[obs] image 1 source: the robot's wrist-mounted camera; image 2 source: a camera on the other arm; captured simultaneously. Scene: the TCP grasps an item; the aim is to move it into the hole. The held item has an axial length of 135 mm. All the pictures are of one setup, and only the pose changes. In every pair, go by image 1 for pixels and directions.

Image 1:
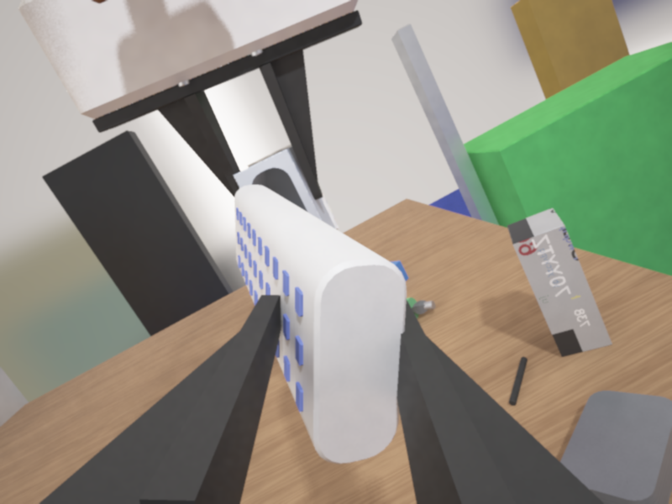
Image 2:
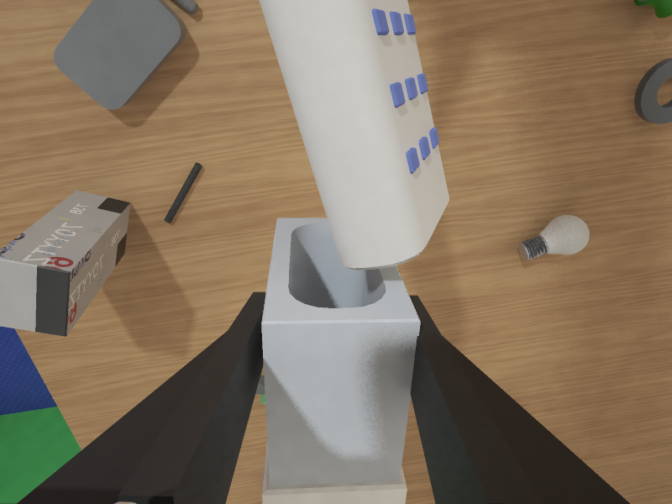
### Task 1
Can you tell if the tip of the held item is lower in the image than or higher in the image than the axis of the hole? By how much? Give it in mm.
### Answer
lower, 6.8 mm

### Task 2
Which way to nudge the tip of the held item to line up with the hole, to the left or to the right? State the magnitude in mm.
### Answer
right, 13.9 mm

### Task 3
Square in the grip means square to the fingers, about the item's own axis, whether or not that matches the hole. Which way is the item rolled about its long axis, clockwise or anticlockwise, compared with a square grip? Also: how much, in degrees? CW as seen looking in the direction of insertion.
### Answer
0 degrees

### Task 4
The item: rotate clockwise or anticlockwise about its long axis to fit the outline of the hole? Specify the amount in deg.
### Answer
anticlockwise, 27 degrees
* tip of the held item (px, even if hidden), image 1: (254, 229)
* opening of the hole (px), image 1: (285, 212)
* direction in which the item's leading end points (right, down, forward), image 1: [-0.32, -0.24, 0.92]
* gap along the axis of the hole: 6.8 mm

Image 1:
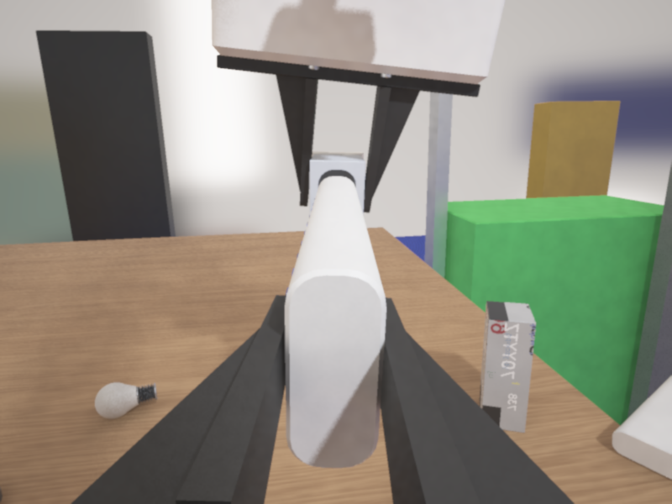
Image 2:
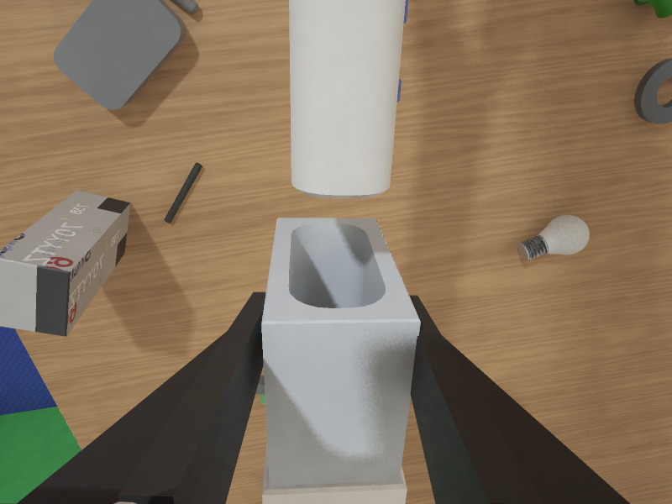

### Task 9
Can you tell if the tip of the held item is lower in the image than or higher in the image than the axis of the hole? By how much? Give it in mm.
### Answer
0.0 mm

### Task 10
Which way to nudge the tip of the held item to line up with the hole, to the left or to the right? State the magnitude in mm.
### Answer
0.0 mm

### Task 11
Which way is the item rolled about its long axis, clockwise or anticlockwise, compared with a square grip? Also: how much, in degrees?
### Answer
0 degrees

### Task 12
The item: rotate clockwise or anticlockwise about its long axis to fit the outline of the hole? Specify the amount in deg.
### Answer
0 degrees
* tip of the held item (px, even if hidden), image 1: (336, 220)
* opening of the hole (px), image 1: (336, 211)
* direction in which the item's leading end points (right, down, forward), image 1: [0.00, -0.29, 0.96]
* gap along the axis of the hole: 20.7 mm

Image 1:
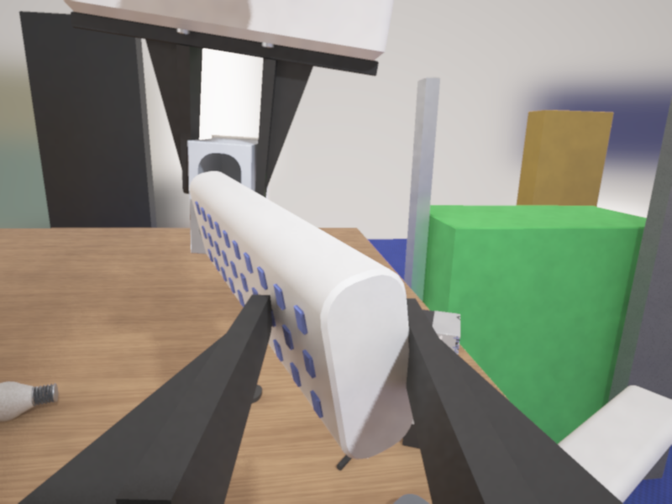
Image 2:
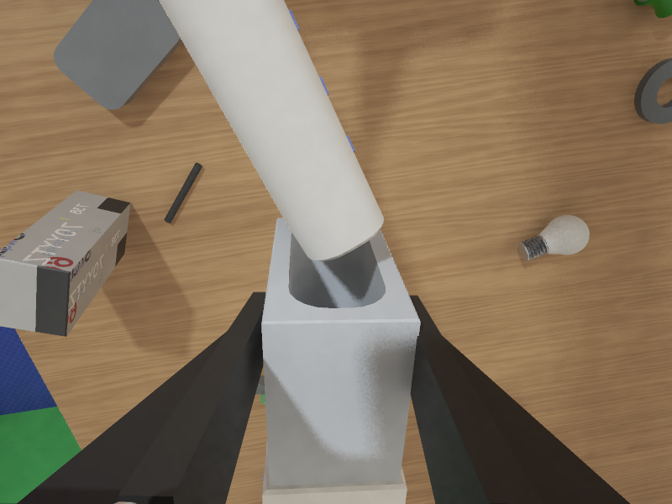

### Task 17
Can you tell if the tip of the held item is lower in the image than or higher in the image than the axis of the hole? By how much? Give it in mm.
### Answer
lower, 6.4 mm

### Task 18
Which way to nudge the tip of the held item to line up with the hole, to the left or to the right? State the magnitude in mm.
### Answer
0.0 mm

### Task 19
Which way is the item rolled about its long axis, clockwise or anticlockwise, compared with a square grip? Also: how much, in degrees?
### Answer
anticlockwise, 10 degrees

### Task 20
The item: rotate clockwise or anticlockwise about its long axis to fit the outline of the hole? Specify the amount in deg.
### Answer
clockwise, 13 degrees
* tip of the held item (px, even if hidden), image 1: (217, 217)
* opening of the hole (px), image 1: (219, 201)
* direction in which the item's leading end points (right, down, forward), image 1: [-0.45, -0.29, 0.84]
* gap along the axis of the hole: 6.2 mm

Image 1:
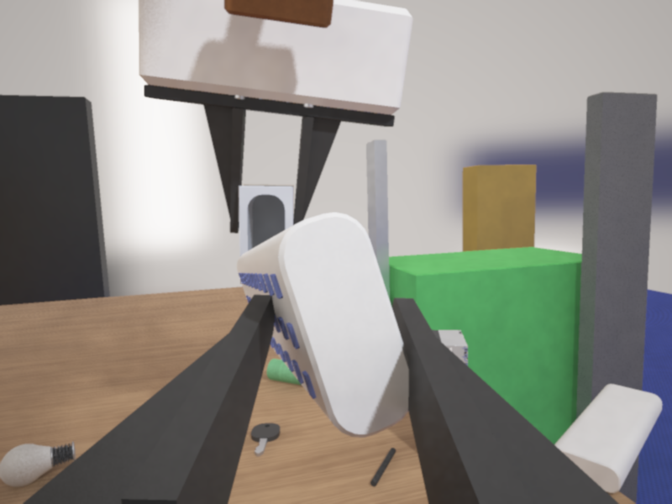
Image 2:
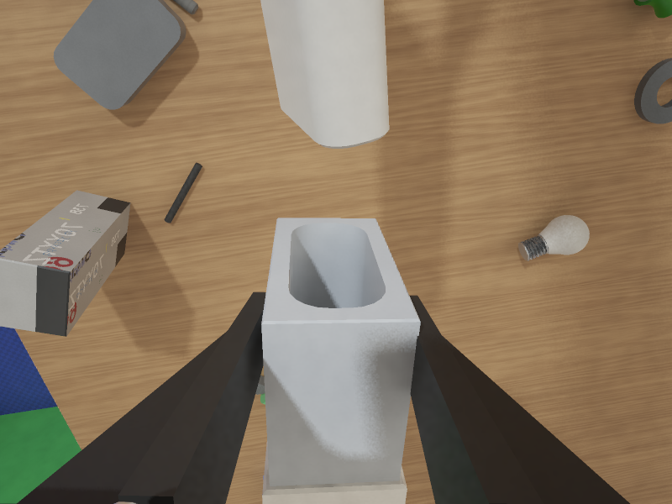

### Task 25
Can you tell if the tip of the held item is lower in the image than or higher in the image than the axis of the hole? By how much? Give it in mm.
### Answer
lower, 24.4 mm

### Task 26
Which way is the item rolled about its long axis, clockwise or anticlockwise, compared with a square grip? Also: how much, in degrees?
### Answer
anticlockwise, 20 degrees

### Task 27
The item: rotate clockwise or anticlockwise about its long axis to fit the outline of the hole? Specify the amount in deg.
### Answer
clockwise, 17 degrees
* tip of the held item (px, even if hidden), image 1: (264, 292)
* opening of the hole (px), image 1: (266, 235)
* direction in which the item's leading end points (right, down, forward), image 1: [-0.27, 0.04, 0.96]
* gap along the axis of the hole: 27.6 mm

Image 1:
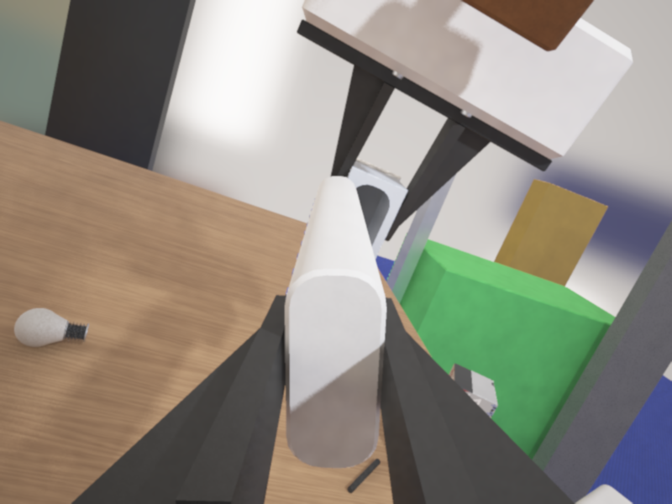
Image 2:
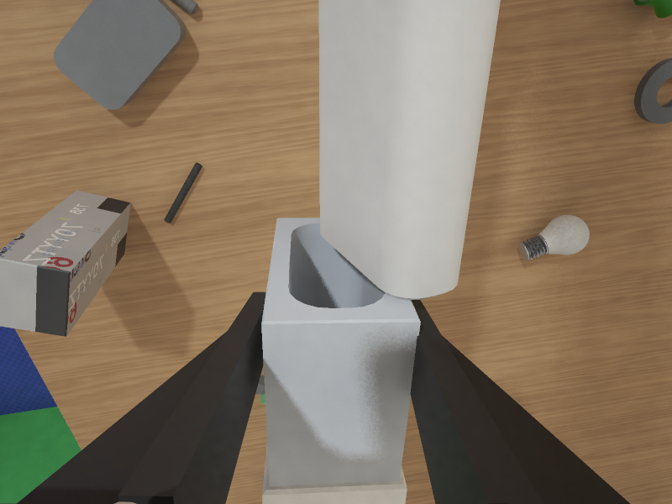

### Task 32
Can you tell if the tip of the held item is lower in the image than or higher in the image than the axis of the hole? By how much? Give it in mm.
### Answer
higher, 4.4 mm

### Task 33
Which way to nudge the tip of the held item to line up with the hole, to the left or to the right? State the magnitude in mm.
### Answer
right, 10.5 mm

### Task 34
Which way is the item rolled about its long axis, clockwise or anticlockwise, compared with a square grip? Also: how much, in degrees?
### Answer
0 degrees

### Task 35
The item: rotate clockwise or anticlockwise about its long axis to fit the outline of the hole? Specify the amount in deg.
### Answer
clockwise, 21 degrees
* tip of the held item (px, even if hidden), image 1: (336, 220)
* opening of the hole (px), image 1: (357, 228)
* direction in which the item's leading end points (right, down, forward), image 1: [0.00, -0.29, 0.96]
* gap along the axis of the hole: 0.4 mm

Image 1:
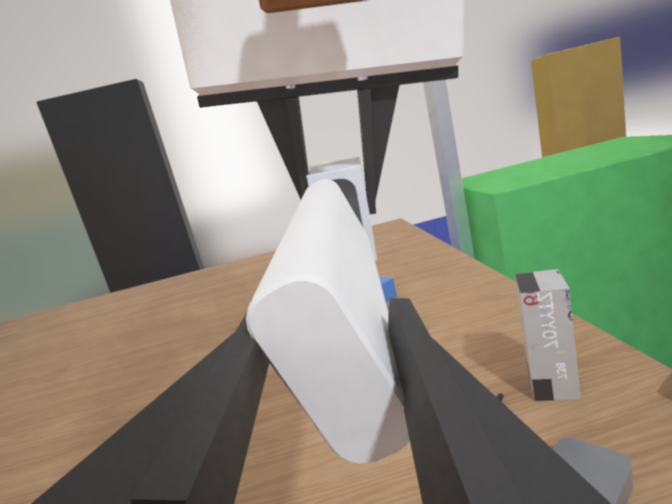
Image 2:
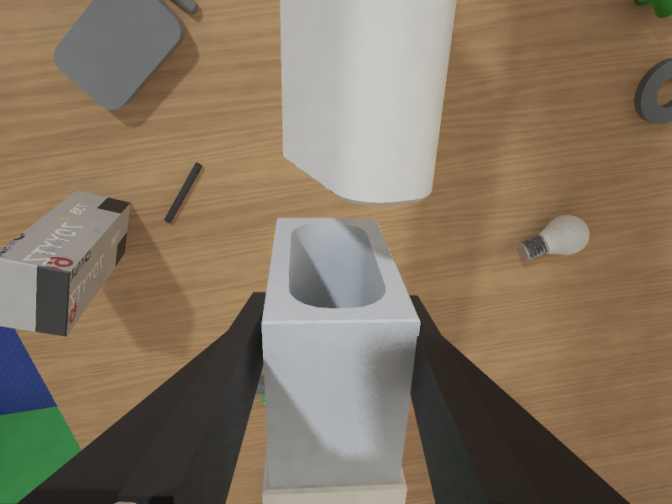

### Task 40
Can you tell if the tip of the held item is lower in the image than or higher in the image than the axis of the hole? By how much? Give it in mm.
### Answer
higher, 4.3 mm

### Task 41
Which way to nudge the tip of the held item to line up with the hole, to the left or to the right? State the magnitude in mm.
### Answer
right, 3.0 mm

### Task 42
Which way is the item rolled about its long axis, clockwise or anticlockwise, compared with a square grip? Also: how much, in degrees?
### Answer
anticlockwise, 32 degrees

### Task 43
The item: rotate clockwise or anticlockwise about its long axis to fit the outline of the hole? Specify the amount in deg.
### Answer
clockwise, 20 degrees
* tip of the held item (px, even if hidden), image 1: (337, 220)
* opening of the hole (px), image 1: (343, 219)
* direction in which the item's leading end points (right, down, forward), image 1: [0.01, -0.28, 0.96]
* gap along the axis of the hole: 21.0 mm
